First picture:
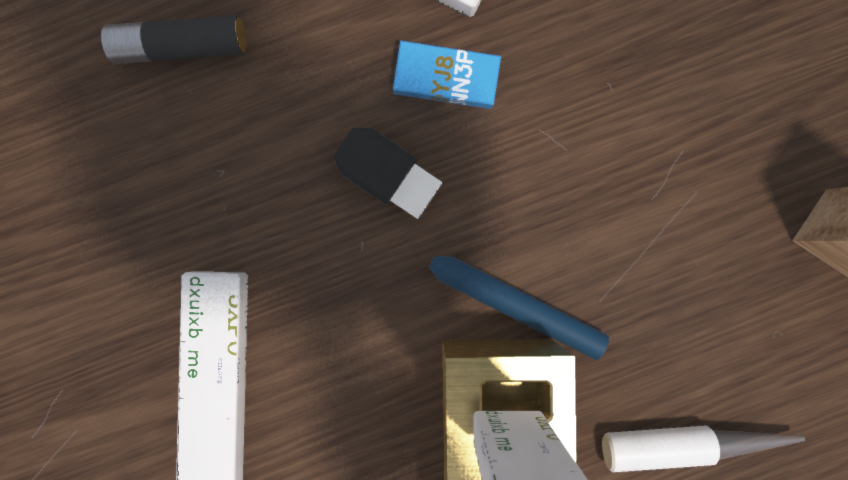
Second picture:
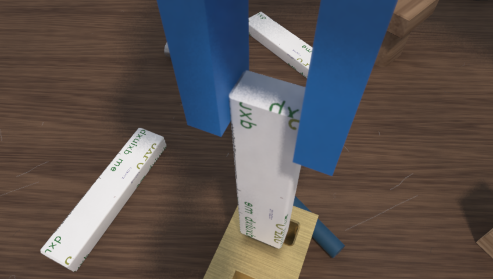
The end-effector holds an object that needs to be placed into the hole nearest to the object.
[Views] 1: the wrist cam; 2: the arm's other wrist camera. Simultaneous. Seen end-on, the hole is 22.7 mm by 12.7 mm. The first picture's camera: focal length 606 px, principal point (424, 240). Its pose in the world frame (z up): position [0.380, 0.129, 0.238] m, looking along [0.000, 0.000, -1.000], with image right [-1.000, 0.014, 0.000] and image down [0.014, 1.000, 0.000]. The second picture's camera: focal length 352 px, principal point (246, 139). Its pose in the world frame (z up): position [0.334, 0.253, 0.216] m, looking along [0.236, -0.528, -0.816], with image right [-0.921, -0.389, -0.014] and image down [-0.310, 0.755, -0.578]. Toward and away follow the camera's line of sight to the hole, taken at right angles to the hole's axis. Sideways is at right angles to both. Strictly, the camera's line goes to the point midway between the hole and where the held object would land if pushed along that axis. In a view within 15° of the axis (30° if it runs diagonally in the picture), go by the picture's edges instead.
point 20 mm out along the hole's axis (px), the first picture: (526, 419)
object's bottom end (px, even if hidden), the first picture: (507, 428)
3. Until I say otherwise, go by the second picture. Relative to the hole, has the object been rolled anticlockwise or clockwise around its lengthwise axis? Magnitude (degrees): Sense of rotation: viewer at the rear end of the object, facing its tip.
clockwise, 1°
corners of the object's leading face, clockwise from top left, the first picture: (477, 413), (538, 413), (538, 444), (477, 444)
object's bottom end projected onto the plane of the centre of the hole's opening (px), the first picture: (505, 422)
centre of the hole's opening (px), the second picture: (275, 226)
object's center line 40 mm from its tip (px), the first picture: (528, 475)
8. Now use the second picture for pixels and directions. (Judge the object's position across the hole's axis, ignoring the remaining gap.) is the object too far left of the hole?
yes
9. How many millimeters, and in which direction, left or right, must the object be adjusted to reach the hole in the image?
5 mm, right
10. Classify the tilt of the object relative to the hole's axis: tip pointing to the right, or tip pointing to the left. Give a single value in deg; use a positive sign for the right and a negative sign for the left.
0
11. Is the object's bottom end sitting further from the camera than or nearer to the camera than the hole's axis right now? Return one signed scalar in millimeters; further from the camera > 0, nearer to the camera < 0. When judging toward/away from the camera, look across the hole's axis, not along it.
-6
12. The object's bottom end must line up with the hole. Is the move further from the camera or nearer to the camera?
further
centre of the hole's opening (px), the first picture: (516, 402)
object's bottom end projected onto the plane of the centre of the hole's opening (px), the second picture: (263, 235)
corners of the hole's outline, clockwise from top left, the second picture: (259, 208), (299, 223), (291, 245), (250, 229)
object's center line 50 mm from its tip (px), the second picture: (267, 182)
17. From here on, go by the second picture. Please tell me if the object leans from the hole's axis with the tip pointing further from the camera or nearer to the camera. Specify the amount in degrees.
nearer, 1°
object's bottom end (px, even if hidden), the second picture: (264, 230)
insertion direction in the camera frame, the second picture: [0.01, 0.58, 0.82]
